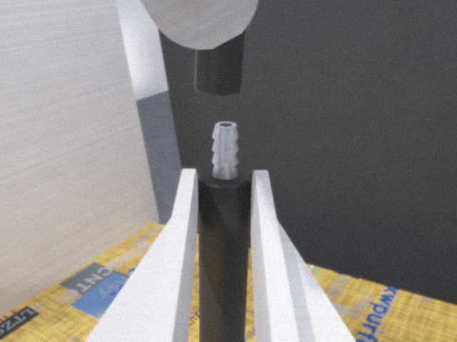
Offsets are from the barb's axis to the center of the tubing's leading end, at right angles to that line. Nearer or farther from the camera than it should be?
nearer
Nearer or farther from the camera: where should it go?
farther
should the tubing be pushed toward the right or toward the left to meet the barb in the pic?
toward the right
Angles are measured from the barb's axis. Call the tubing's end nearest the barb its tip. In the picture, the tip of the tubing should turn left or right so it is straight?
right
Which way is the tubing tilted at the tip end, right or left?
Left
